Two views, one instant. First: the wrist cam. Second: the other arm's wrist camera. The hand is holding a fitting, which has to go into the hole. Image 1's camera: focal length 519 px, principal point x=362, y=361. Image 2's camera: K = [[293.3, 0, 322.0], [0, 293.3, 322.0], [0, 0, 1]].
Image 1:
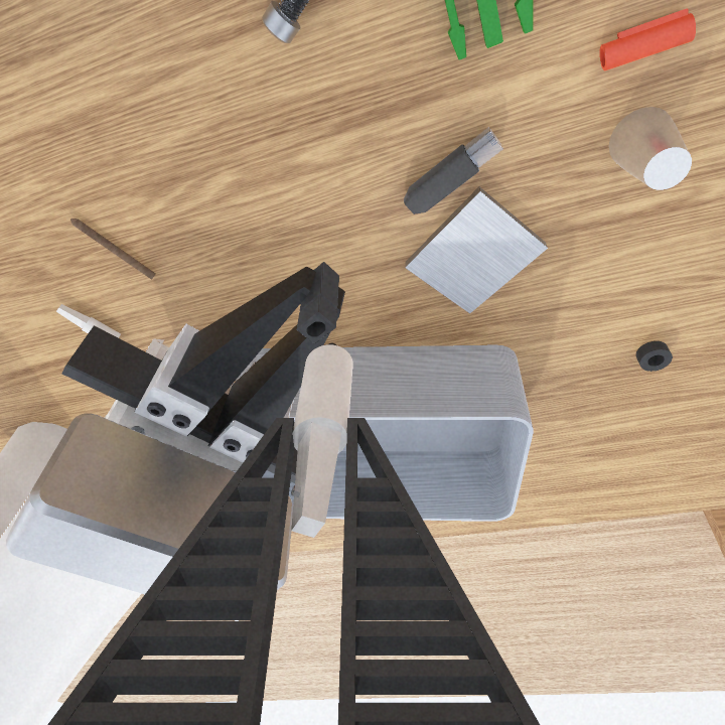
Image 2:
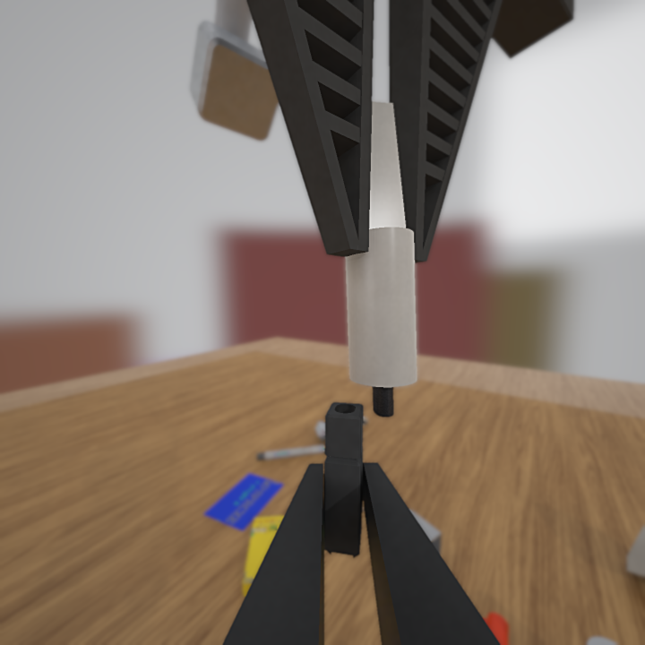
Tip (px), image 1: x=331, y=349
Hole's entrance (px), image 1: x=316, y=329
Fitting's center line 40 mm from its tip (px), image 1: x=313, y=488
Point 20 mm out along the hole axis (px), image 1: x=309, y=389
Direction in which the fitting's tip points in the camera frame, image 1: [0.03, -0.62, 0.78]
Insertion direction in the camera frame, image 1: [0.00, -0.65, 0.76]
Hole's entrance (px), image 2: x=345, y=408
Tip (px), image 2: x=383, y=413
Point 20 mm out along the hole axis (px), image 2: x=346, y=292
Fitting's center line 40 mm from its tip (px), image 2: x=375, y=163
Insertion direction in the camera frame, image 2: [0.00, 1.00, 0.04]
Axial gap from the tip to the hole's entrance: 0.2 mm
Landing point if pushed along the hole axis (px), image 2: x=383, y=414
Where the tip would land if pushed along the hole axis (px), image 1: x=331, y=349

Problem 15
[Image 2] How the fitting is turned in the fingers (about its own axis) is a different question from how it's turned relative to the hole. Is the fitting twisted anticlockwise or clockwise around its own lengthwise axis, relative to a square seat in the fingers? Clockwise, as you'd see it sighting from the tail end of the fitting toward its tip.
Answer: Clockwise

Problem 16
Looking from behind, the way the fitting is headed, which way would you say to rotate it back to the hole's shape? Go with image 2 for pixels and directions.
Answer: Clockwise.

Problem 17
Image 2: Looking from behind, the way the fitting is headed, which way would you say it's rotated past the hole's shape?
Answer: Counterclockwise.

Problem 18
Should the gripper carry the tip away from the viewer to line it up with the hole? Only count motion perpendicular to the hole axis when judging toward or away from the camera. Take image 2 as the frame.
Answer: Yes

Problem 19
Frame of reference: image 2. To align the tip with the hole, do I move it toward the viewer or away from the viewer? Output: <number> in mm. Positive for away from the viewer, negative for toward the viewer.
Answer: +1.9

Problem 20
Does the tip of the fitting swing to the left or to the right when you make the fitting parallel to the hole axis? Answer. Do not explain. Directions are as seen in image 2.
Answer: Left
